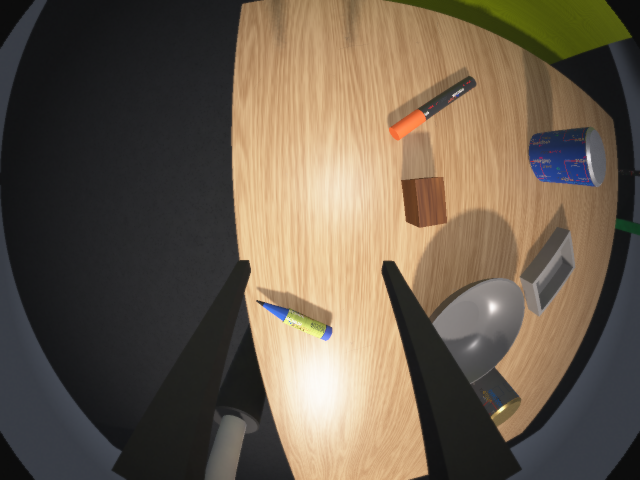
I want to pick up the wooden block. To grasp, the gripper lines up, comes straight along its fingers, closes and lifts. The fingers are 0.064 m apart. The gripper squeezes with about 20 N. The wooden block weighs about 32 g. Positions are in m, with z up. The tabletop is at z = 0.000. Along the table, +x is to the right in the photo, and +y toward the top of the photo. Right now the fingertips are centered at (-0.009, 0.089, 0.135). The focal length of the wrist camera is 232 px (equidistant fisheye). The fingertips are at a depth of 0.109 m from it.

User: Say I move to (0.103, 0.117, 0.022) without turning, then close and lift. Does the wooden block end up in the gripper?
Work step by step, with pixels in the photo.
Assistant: Open fingertips: (398, 198) and (453, 201)
Their height above the table: 0.022 m
Way in: clear.
The fingers overlap it by 0.016 m from their tips.
Width at the pads: 0.033 m
Once gripped, the pads press on it about 10° from head-on.
Weight: about 32 g
Center of mass: (423, 200)
The pads can hold that.
Answer: Yes.

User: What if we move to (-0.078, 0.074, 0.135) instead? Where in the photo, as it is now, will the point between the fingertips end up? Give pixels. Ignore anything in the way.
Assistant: (190, 288)

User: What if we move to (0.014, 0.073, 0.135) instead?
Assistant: (361, 295)
